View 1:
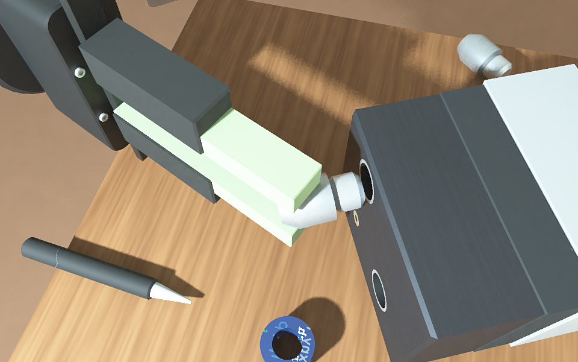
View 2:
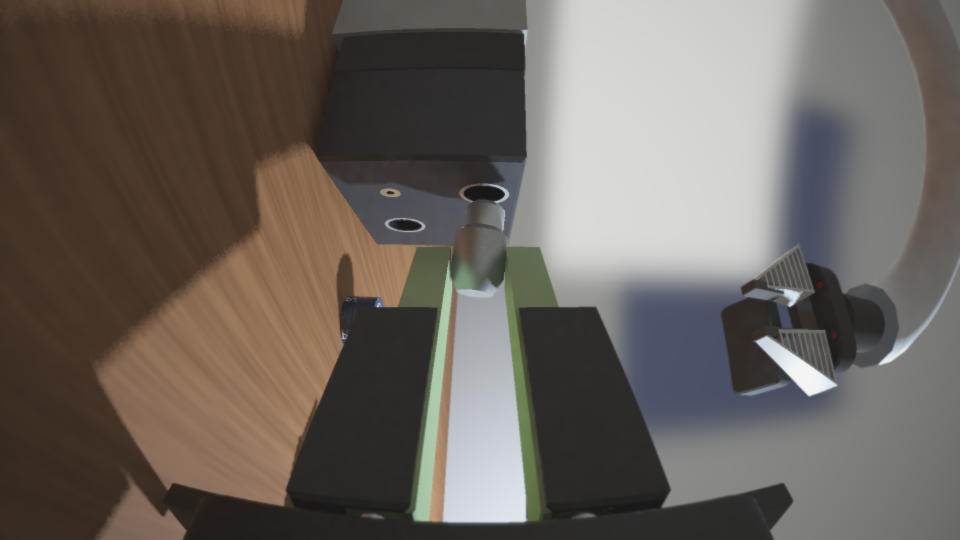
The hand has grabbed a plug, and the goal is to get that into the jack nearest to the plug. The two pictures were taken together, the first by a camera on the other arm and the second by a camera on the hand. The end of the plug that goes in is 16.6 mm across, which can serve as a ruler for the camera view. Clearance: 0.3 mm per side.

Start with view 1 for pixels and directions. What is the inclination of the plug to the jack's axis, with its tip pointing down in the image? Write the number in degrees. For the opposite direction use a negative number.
-2.5

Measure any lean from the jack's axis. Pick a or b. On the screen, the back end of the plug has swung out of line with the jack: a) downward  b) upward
a

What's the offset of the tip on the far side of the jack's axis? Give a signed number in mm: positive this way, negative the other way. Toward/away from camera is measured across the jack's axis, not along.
-2.3

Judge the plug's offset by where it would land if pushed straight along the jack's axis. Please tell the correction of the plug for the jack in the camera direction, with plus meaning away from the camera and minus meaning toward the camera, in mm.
+2.3 mm

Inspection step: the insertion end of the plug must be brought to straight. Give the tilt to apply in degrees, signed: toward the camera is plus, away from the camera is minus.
-4.9°

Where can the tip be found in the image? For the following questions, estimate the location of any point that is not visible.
(361,188)

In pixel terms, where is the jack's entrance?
(366,181)

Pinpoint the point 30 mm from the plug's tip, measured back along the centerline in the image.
(295,204)

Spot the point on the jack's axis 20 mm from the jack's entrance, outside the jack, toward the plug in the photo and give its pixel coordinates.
(323,190)

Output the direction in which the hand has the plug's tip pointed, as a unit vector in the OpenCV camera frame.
[0.97, -0.24, 0.01]

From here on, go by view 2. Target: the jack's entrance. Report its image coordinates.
(484,194)

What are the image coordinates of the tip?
(485,205)

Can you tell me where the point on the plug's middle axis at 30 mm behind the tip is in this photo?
(476,274)

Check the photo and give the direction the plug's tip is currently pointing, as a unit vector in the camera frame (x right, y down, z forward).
[0.12, -0.96, 0.24]

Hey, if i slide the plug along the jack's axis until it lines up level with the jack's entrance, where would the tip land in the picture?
(486,197)

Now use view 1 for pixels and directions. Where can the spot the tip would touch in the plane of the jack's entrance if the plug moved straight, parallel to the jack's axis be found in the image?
(368,186)

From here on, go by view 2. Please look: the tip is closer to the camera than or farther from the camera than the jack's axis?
Farther
